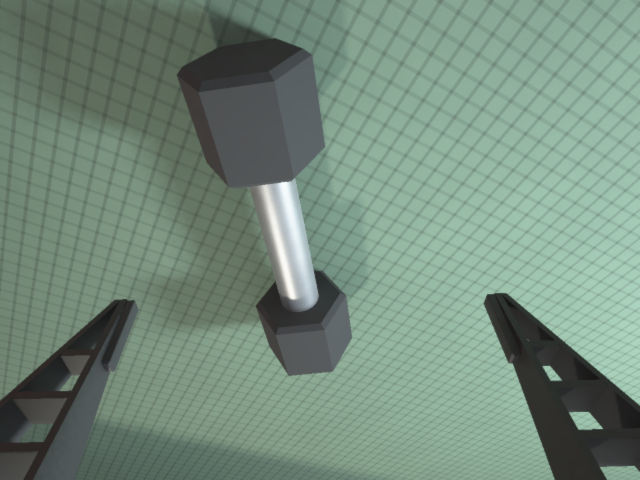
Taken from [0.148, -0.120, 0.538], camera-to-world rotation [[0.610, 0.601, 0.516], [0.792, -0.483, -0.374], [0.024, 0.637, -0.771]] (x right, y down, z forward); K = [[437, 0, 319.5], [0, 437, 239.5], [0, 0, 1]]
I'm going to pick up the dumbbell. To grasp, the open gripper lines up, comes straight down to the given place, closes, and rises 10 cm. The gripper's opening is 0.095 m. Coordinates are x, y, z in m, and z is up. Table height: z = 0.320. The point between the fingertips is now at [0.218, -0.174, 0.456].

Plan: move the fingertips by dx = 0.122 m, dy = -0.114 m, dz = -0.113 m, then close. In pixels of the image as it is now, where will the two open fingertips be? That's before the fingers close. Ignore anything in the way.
[224, 343] and [357, 341]

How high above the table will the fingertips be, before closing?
0.023 m

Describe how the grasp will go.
It slips out as the fingers close.

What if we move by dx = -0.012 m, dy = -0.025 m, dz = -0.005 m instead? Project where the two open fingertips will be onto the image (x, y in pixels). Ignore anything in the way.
[53, 305] and [380, 300]

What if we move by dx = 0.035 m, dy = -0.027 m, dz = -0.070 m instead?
[208, 256] and [413, 253]
